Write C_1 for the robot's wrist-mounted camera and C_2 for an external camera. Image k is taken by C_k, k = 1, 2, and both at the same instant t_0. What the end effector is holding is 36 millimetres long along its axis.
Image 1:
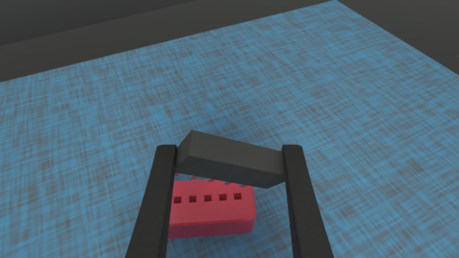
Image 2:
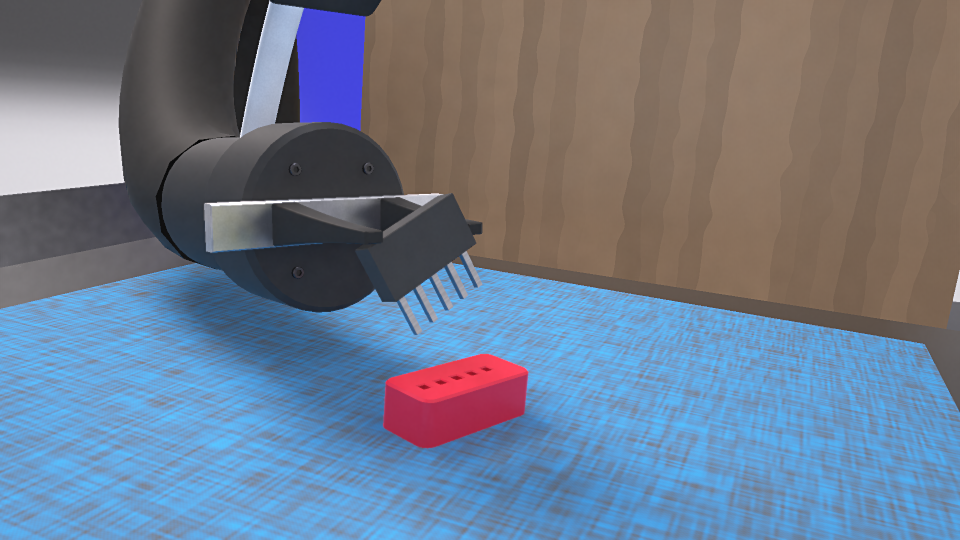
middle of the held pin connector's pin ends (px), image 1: [209, 179]
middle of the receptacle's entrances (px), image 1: [207, 197]
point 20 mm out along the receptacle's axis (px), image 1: [205, 177]
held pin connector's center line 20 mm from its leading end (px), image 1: [227, 167]
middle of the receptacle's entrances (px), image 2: [456, 376]
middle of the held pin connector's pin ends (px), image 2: [449, 308]
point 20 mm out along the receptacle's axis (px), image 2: [460, 325]
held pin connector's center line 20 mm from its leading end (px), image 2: [425, 261]
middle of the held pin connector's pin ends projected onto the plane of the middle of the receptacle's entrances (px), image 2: [444, 374]
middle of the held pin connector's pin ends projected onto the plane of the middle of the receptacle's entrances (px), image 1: [212, 204]
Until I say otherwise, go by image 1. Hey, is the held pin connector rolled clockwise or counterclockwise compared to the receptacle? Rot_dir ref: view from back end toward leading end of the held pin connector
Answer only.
clockwise
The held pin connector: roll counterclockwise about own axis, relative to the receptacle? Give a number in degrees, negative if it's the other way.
-4
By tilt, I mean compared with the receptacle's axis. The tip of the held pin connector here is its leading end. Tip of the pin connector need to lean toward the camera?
Yes
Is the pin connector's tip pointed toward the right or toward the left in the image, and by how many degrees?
Toward the left, 22°
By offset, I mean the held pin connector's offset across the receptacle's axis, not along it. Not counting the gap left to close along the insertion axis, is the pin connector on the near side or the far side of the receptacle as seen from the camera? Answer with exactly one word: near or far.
near
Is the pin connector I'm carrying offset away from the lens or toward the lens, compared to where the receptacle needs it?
It's offset toward the lens.
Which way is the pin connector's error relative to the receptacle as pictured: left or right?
Right
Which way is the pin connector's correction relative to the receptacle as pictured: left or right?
Left
